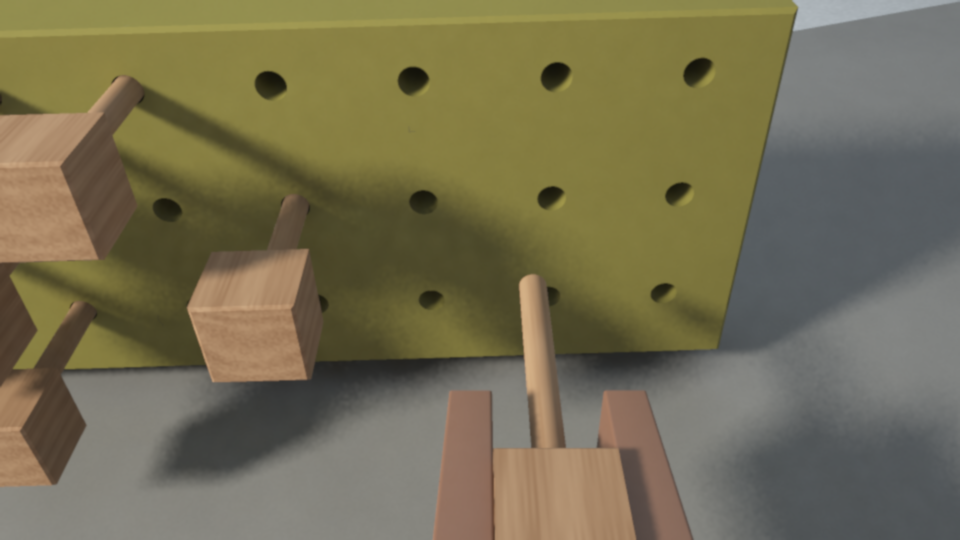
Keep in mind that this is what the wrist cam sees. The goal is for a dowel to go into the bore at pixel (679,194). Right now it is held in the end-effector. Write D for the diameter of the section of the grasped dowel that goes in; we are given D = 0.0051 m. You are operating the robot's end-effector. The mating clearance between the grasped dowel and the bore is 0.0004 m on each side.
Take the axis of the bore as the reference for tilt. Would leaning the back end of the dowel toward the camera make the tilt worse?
Yes

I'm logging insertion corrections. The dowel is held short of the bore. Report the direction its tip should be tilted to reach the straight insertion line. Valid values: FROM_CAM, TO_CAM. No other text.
TO_CAM

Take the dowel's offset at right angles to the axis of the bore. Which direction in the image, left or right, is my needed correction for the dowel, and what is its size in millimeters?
Right, 31.8 mm

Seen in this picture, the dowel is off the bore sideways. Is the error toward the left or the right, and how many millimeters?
Toward the left, 31.8 mm

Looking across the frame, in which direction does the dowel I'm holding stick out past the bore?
To the left.
